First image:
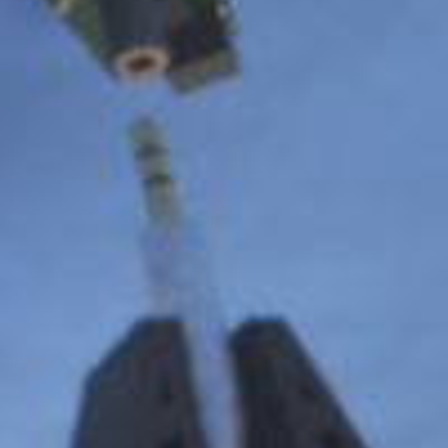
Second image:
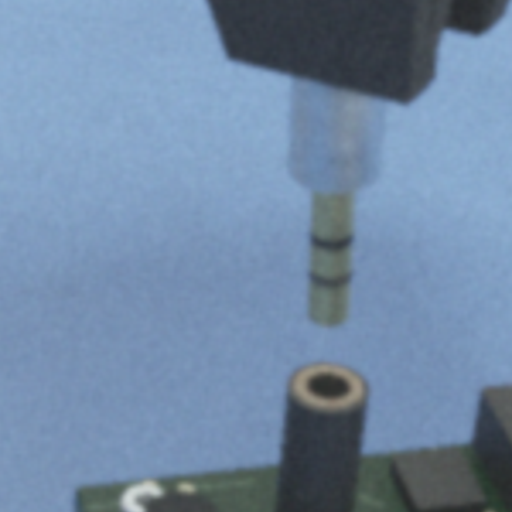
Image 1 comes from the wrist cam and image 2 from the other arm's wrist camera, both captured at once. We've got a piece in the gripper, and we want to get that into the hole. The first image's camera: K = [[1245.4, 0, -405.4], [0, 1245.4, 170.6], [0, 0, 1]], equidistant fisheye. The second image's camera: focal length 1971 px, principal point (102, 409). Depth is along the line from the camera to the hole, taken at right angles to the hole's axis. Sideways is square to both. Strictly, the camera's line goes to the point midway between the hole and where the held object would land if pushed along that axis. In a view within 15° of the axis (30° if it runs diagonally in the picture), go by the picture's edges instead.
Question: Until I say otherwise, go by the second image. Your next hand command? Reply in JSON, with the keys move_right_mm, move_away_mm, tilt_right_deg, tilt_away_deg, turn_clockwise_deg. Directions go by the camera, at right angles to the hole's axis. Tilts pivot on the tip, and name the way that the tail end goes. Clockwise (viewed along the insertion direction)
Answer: {"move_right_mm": 0.6, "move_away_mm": 1.4, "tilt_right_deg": 3, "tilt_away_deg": -1, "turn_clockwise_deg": 0}
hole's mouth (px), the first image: (140, 63)
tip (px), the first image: (142, 122)
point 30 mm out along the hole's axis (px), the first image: (194, 312)
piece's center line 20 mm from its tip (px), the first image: (181, 287)
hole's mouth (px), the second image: (328, 386)
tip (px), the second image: (328, 319)
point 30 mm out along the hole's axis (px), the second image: (366, 68)
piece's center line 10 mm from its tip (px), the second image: (332, 213)
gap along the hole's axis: 7.8 mm
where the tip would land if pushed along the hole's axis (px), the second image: (319, 395)
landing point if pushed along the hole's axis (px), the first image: (128, 62)

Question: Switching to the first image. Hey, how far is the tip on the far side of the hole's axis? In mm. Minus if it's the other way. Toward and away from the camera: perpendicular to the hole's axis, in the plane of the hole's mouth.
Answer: -0.8

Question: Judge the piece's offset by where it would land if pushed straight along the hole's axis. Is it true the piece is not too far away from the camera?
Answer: Yes
